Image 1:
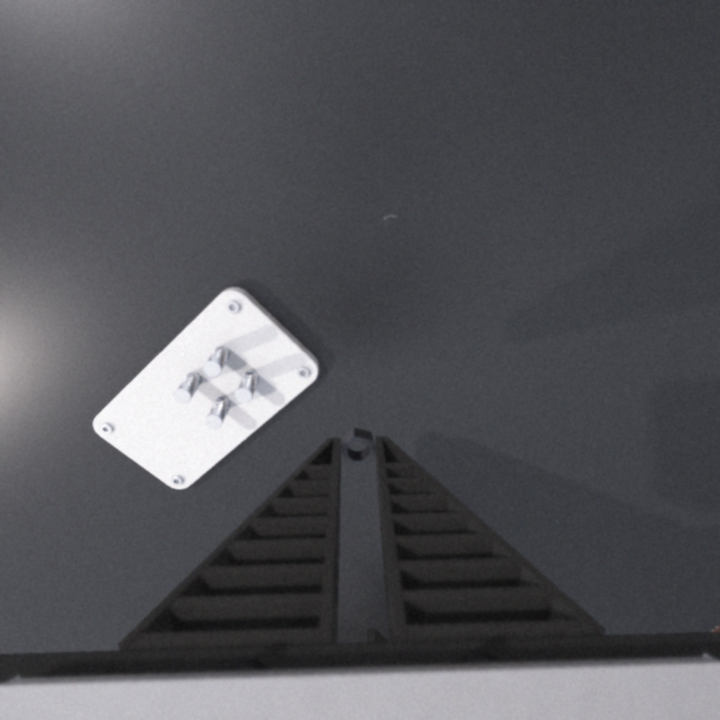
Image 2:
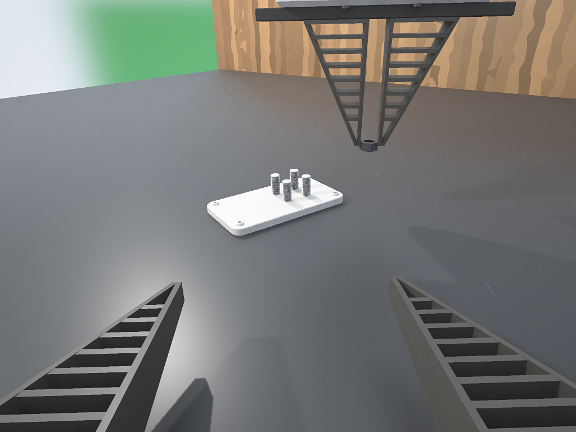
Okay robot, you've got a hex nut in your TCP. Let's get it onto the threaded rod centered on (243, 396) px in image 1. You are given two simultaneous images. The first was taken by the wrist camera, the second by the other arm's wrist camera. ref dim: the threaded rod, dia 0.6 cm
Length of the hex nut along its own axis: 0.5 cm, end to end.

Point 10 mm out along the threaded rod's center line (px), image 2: (306, 160)
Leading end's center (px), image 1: (357, 442)
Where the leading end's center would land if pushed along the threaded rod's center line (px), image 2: (365, 180)
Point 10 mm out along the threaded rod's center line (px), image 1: (236, 411)
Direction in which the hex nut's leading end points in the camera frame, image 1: [-0.04, -0.40, 0.92]
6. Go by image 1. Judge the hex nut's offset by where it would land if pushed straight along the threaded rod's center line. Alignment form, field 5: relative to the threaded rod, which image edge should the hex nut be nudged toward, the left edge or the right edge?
Left edge
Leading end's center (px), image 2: (368, 149)
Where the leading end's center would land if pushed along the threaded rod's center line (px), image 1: (356, 408)
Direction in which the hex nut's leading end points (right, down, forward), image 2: [-0.01, 0.90, 0.43]
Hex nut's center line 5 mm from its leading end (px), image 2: (369, 141)
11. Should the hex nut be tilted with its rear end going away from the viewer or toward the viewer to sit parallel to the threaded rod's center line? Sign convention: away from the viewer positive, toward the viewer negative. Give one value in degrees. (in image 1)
+2
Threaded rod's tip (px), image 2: (306, 175)
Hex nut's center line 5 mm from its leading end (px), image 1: (358, 451)
